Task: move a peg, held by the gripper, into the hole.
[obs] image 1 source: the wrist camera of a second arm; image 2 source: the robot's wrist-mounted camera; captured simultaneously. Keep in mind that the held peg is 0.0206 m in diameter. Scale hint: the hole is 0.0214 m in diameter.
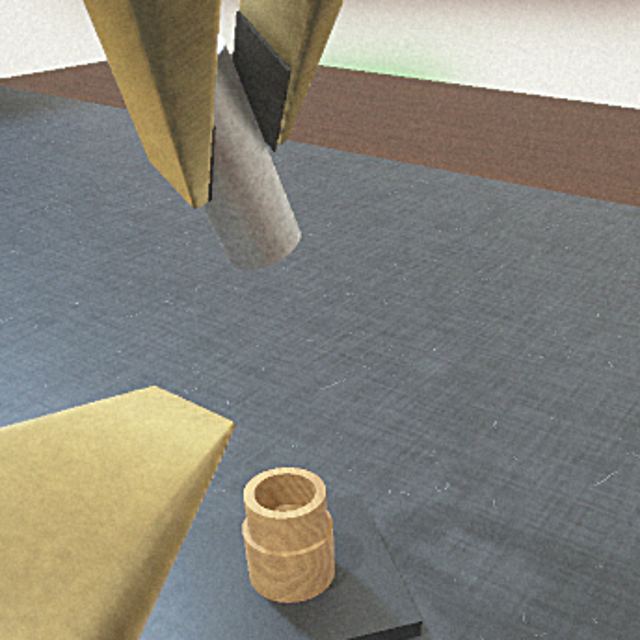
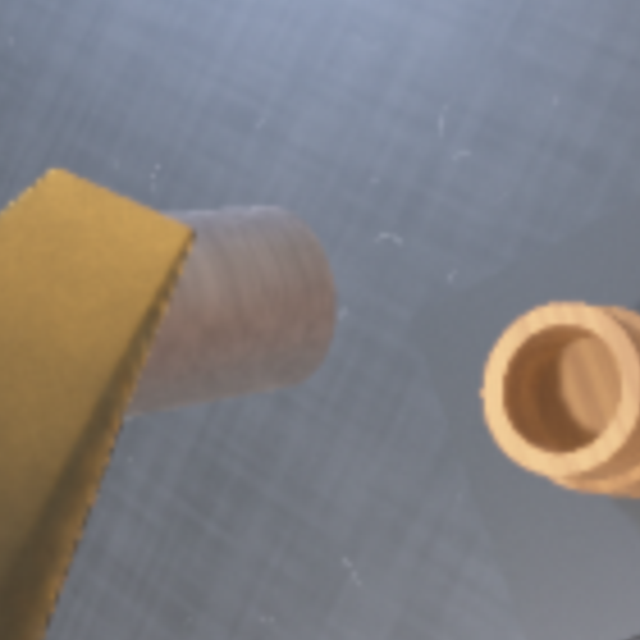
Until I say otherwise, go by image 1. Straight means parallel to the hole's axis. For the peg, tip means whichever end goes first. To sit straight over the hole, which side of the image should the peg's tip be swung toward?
Left

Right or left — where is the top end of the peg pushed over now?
It is pushed over to the left.

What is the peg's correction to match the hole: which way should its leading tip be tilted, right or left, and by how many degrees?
Left, 18 degrees

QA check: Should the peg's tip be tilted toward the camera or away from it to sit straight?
The tip should be tilted 11° toward the camera.

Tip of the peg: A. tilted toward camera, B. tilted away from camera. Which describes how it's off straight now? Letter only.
B

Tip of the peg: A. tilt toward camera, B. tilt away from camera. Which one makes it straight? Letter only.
A
